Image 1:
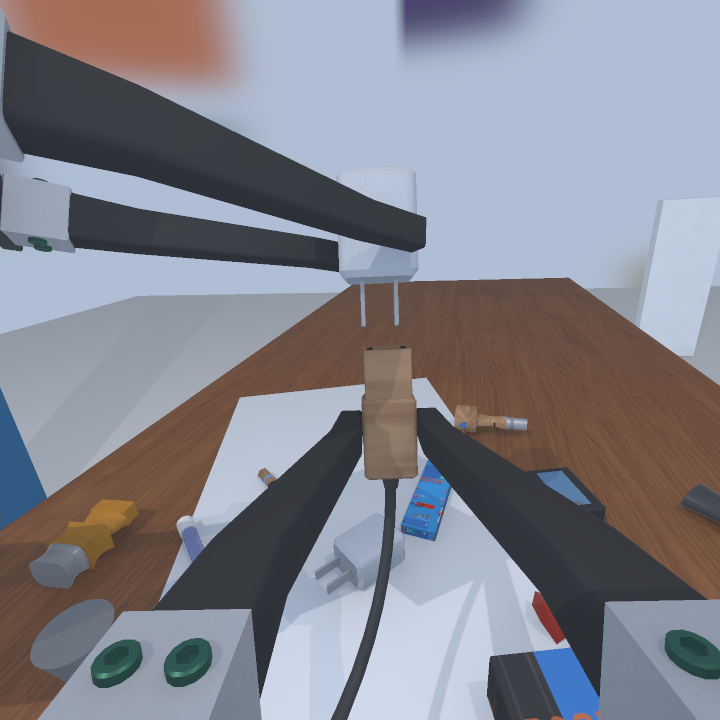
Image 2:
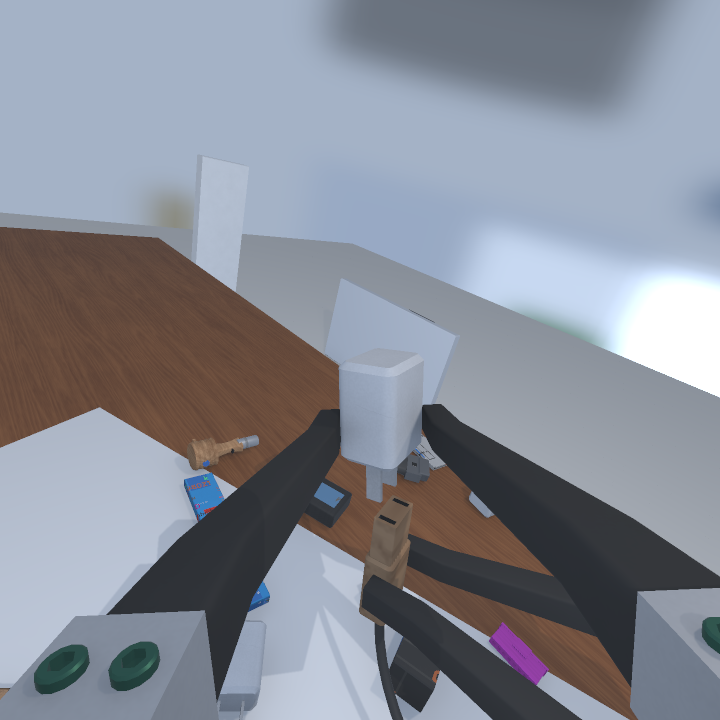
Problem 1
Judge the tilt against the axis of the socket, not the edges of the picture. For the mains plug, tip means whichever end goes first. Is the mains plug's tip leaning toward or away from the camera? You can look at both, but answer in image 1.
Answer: It's leaning toward the camera.
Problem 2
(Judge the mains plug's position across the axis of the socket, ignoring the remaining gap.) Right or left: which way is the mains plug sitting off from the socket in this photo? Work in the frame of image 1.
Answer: left
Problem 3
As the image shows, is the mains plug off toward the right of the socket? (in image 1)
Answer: No
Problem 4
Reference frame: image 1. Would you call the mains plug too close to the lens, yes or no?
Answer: No
